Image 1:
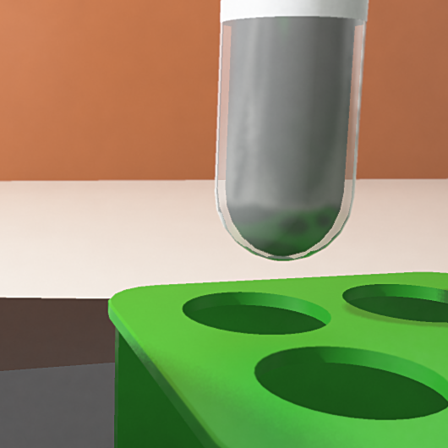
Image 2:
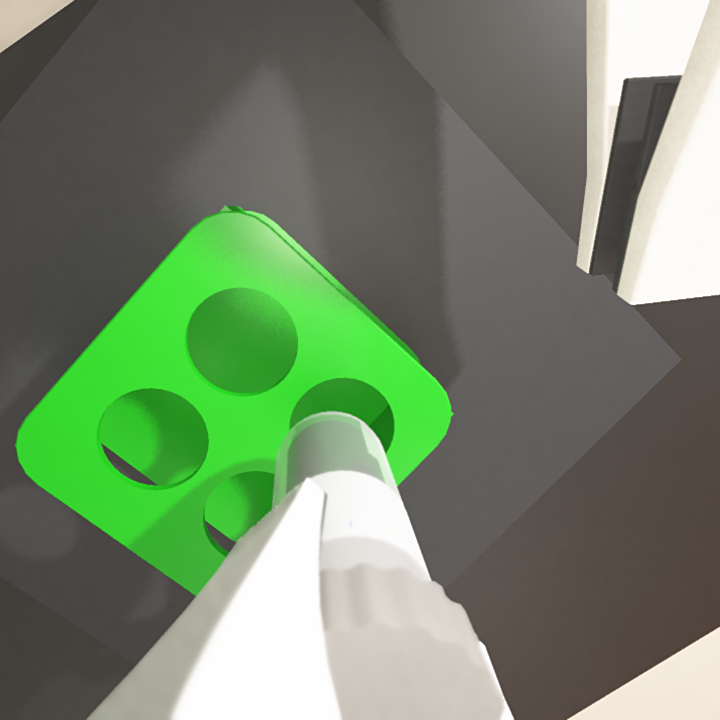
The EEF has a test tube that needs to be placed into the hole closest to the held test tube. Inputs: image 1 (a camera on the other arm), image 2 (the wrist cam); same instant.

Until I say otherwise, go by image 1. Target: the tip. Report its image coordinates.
(280, 258)
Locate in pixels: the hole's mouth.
(255, 311)
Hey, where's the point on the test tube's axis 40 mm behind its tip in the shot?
(292, 21)
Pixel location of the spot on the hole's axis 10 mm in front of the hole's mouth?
(258, 256)
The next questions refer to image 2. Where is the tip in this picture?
(328, 445)
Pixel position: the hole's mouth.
(342, 428)
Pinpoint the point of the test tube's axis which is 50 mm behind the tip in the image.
(344, 571)
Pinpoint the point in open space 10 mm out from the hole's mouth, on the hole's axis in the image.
(345, 443)
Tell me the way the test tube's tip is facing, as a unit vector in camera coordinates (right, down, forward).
[-0.10, -0.24, 0.97]
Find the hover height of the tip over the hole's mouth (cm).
1.02 cm
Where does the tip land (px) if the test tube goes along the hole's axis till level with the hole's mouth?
(326, 430)
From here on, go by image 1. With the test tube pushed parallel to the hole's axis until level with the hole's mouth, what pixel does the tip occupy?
(277, 314)
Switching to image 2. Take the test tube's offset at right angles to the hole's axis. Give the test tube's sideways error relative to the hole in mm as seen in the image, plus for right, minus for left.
-4.0 mm
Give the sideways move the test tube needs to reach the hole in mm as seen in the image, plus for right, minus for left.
+4.0 mm
